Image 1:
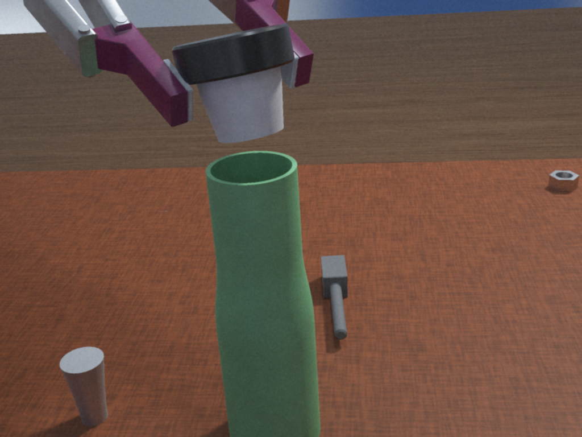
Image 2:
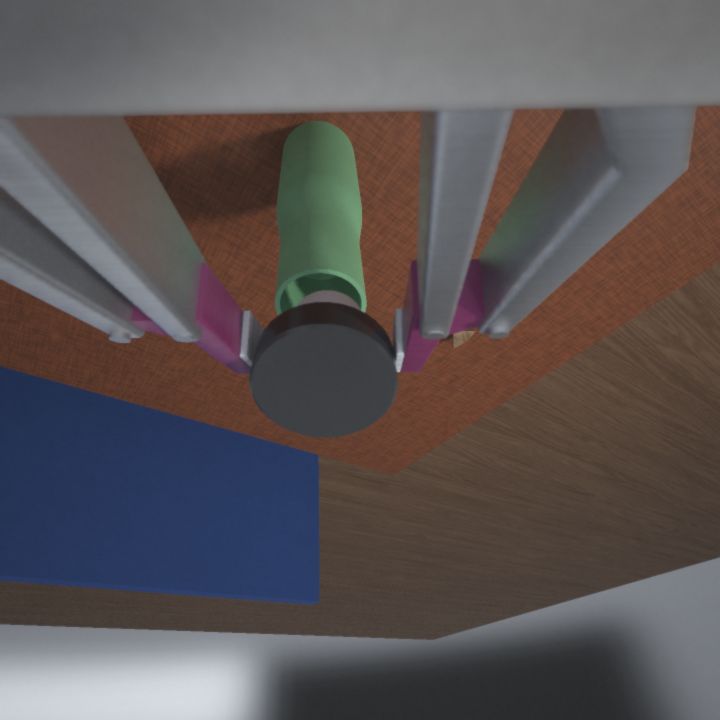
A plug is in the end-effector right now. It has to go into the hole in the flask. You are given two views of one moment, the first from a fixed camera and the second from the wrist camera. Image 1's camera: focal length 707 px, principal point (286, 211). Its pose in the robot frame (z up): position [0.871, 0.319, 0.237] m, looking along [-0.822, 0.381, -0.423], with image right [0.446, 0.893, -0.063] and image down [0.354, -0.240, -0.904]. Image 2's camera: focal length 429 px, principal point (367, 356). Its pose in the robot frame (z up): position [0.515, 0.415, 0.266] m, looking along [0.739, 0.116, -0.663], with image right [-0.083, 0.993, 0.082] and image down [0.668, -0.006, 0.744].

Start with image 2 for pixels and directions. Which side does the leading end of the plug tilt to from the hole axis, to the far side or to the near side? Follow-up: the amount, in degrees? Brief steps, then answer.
If it were straight, the plug would be seen about 43° from end-on
It's seen about 32° from end-on
Its rear end leans 43 - 32 = 11° to the near side, so its leading end points to the far side
=> 11° to the far side
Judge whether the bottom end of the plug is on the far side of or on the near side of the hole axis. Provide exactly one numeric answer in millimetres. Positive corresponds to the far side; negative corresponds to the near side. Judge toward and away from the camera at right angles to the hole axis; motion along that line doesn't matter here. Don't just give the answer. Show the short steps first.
Image 2: leading end at (328, 321), hole at (321, 306)
Image 1: leading end at (251, 134), hole at (251, 167)
Let g be the gap along the axis, d the offset away from image 2's camera, and s the offset to the right in image 2
s ≈ 2.5 mm
In image 2 it looks 5.6 mm out along the axis: 0.66 g + 0.75 d - 0.01 s = 5.6
In image 1 it looks 12.8 mm out along the axis: 0.93 g - 0.33 d + 0.14 s = 12.8
Solving: g = 12.2 mm, d = -3.3 mm
=> -3.3
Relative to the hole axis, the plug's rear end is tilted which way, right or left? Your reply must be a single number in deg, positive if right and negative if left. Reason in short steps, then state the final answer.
Leading end at (328, 321)
30 mm back along its center line: (325, 371)
If it were straight, that would be at (330, 384)
The difference has a component of 4.5 px left
At about 3.11 px/mm, that's 4.5 / 3.11 = 1.4 mm
Its rear end leans asin(1.4 / 30) = 3° that way, so its leading end points right
=> -3
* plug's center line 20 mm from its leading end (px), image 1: (240, 83)
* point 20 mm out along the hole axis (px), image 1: (246, 118)
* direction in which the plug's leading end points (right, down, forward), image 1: [0.20, 0.94, 0.27]
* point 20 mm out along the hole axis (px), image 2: (321, 342)
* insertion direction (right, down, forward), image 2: [-0.08, -0.74, 0.66]
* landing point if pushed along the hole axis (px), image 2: (327, 299)
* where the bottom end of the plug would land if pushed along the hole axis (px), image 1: (253, 163)
